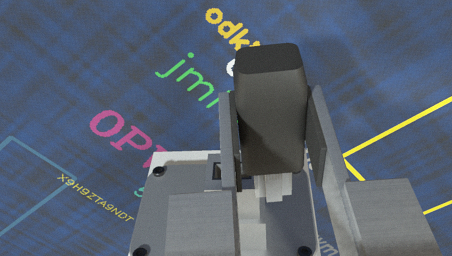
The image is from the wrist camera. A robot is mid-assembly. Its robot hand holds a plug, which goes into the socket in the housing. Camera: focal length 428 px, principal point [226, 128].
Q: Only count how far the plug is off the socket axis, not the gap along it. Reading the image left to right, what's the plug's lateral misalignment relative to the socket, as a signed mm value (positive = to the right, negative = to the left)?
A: +13 mm
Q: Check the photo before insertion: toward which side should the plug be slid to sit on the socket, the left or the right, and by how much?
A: The left, 13 mm
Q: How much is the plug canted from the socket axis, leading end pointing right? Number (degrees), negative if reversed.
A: 0.9
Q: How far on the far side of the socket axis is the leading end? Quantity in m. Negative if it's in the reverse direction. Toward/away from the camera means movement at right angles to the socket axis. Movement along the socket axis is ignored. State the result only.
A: -0.010
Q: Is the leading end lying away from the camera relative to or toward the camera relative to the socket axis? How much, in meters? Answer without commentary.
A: 0.010 m toward
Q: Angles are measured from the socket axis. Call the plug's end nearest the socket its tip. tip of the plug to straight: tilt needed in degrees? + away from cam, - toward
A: -3.0°
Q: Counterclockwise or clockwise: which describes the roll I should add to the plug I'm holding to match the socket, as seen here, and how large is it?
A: Clockwise, 4.3°.
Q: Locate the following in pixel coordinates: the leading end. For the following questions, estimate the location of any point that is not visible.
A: [272, 188]
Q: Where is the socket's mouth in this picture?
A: [232, 170]
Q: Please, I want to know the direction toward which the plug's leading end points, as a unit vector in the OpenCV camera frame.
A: [0.09, 0.72, 0.68]
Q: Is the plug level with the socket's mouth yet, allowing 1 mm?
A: Yes
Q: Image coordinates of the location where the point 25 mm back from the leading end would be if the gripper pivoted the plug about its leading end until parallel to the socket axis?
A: [271, 131]
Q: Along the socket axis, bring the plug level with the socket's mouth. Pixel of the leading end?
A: [272, 189]
